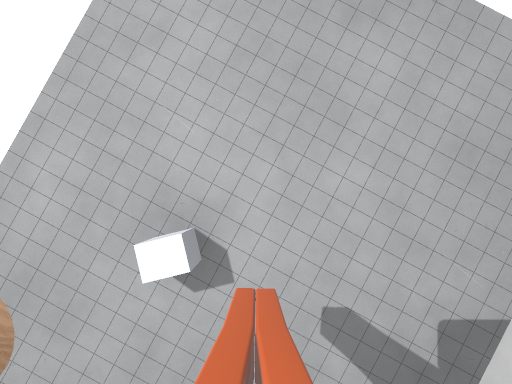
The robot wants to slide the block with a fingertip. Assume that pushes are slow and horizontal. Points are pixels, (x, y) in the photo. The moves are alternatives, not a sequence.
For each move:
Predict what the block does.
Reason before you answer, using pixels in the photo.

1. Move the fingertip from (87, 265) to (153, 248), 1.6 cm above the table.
Center of mass: (170, 253)
Looking along the push, its line passes 0.5 cm left of the center of mass.
Pushing on the left turns it clockwise.
Answer: It slides, and turns clockwise by about 15° (seen from above).

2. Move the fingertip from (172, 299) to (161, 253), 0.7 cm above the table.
Center of mass: (170, 253)
Looking along the push, its line passes 1.0 cm left of the center of mass.
Pushing on the left turns it clockwise.
Answer: It slides, and turns clockwise by about 30° (seen from above).

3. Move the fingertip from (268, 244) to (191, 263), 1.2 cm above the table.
Center of mass: (170, 253)
Looking along the push, its line passes 1.1 cm left of the center of mass.
Pushing on the left turns it clockwise.
Answer: It slides, and turns clockwise by about 25° (seen from above).
